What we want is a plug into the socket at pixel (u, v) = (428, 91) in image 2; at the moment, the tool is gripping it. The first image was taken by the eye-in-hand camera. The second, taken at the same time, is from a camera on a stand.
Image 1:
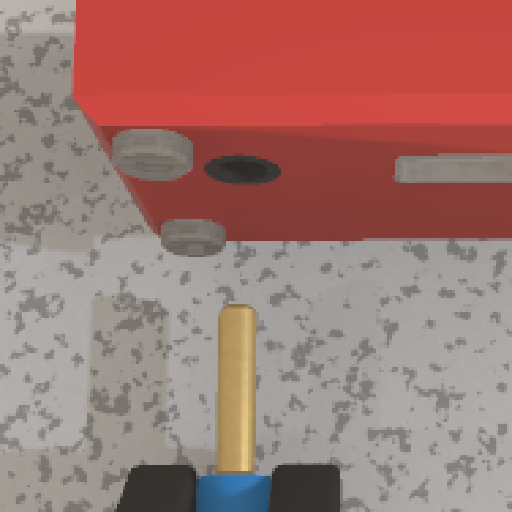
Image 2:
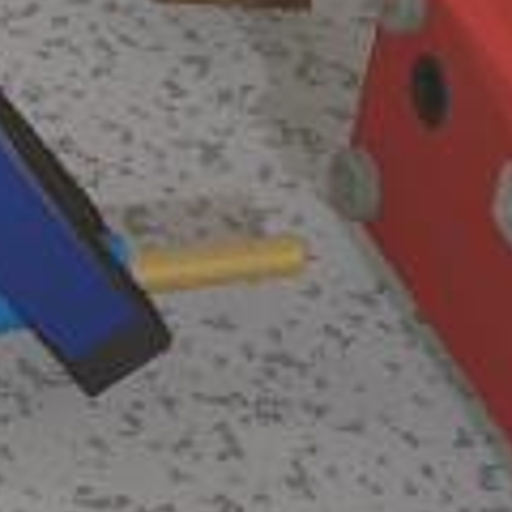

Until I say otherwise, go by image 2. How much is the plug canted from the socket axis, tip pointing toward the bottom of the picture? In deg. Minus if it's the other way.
0
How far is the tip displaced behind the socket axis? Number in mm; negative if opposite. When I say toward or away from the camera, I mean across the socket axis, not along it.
14.7
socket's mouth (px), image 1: (242, 170)
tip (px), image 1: (237, 307)
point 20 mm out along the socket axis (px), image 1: (238, 392)
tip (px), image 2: (300, 253)
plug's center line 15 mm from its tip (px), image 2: (146, 271)
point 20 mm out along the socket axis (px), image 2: (216, 113)
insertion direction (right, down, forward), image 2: [0.98, -0.09, 0.19]
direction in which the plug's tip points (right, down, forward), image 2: [0.98, -0.09, 0.20]
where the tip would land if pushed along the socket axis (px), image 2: (374, 244)
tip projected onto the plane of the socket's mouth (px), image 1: (239, 241)
